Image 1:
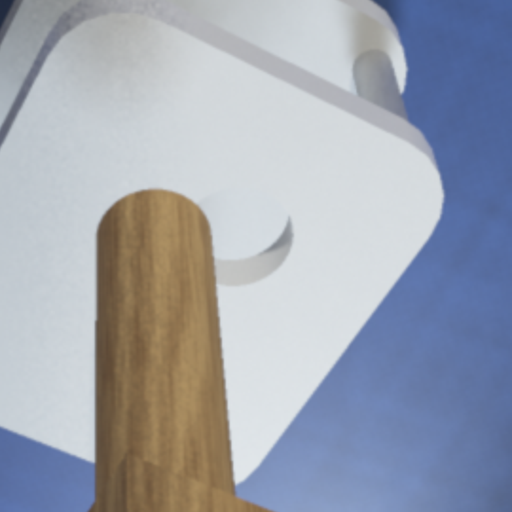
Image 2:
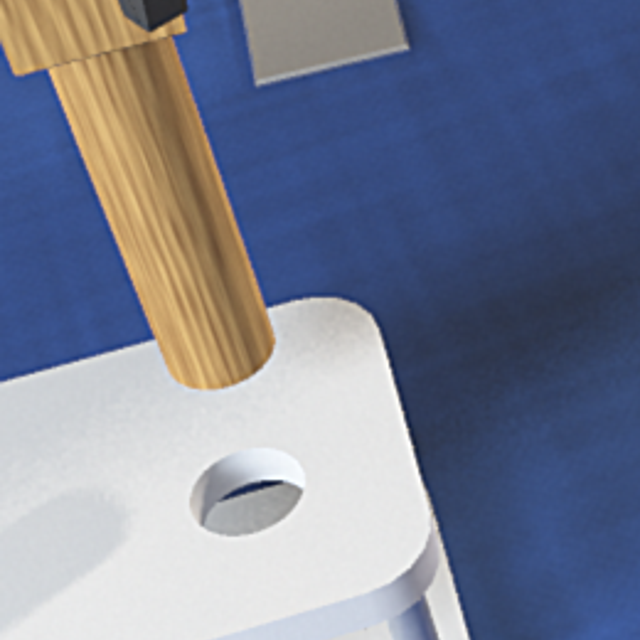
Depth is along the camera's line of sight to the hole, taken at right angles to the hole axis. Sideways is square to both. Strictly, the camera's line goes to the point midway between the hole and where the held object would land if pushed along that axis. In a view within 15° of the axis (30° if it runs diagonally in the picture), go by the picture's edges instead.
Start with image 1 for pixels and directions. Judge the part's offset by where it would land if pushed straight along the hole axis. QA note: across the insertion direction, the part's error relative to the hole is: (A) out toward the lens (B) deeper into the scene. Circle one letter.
A

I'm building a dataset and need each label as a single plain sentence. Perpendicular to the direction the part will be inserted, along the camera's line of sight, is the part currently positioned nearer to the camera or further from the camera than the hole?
It is positioned nearer to the camera.

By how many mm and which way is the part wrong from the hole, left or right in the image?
9 mm left
